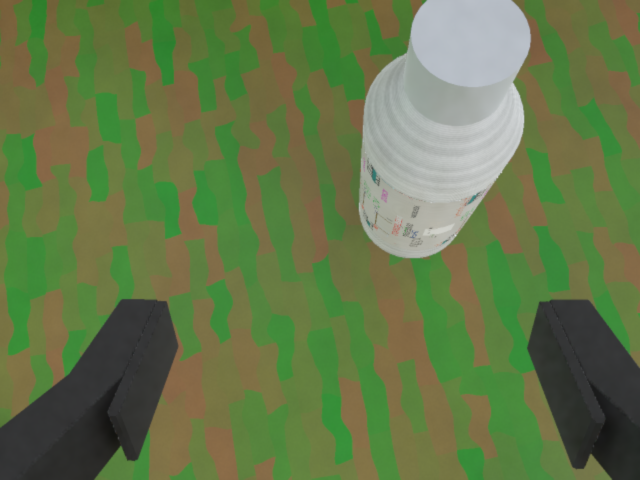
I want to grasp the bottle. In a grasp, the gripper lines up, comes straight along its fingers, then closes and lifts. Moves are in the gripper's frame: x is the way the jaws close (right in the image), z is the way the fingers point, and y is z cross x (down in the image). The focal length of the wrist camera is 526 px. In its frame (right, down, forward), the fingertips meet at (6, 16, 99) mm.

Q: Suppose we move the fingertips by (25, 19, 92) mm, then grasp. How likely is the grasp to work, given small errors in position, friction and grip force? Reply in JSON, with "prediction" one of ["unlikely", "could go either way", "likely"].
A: {"prediction": "likely"}

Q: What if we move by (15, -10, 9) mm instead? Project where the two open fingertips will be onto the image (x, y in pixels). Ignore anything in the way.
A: (252, 253) and (608, 251)

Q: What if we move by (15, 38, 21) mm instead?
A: (279, 375) and (540, 377)

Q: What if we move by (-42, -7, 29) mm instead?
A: (25, 212) and (312, 210)
